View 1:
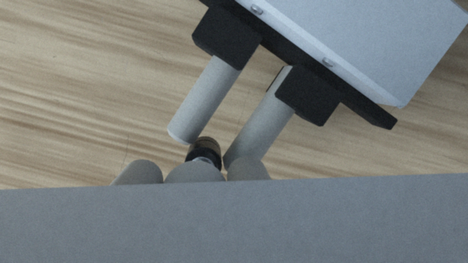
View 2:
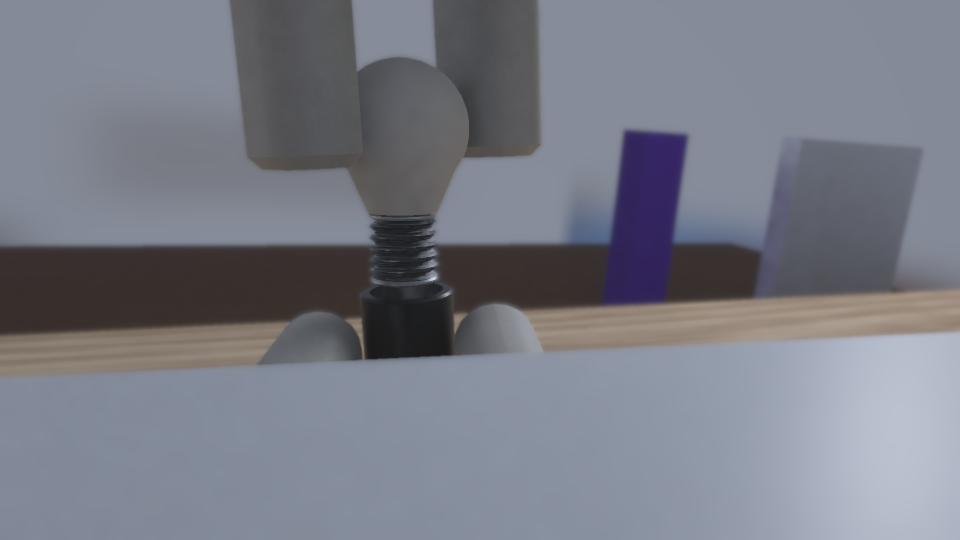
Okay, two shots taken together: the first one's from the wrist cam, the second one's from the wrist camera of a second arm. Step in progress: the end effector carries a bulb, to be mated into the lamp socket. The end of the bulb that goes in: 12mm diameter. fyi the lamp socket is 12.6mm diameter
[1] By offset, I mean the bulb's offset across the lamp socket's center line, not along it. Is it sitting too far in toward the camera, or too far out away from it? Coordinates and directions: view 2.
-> Too far out away from it

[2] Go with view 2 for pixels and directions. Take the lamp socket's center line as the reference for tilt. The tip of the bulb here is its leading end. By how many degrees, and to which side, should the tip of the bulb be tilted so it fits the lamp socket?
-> 2° to the right

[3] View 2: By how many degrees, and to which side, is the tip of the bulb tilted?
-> 2° to the left
